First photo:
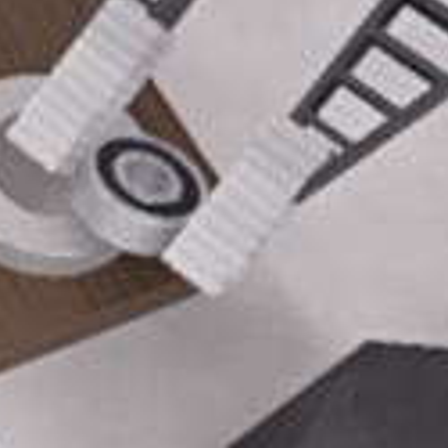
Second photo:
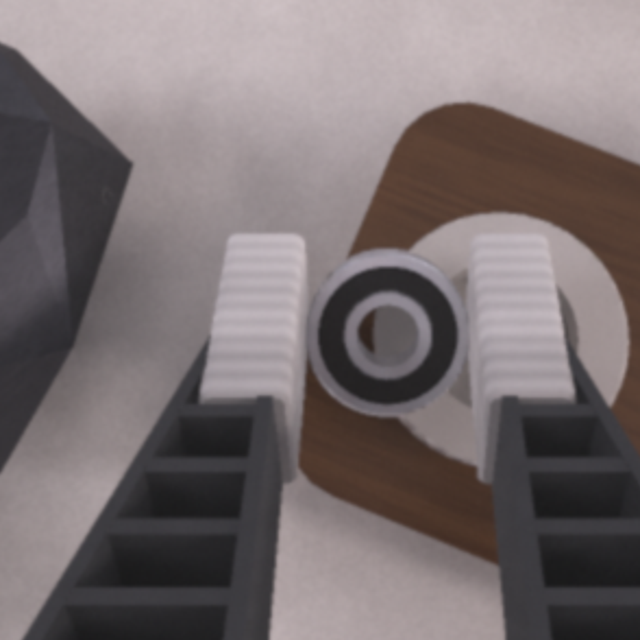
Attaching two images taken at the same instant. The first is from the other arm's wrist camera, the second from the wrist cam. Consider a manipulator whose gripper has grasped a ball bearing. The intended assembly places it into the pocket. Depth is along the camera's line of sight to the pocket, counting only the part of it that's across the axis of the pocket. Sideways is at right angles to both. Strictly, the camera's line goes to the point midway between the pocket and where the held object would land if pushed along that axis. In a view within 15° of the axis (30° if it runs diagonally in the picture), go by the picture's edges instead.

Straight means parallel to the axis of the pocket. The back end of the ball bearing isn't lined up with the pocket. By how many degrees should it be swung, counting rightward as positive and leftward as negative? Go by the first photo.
-5°
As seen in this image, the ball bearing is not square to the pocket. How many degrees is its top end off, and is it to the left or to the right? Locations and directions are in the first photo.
5 degrees, to the right
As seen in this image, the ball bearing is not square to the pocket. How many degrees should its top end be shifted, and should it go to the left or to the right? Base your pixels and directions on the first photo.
5 degrees, to the left
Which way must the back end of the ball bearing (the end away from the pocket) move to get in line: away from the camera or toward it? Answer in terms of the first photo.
Toward it
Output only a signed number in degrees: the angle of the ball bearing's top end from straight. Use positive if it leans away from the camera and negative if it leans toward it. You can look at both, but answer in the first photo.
18
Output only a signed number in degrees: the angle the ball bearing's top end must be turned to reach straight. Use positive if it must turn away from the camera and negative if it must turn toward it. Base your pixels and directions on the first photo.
-18
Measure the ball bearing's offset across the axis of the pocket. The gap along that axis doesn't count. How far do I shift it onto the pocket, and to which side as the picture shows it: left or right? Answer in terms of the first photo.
14.5 mm to the left
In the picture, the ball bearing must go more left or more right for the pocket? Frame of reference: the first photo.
More left
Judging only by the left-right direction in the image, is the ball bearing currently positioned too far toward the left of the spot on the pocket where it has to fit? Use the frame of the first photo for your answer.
No
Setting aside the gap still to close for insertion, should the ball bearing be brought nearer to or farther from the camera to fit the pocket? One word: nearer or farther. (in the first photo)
farther
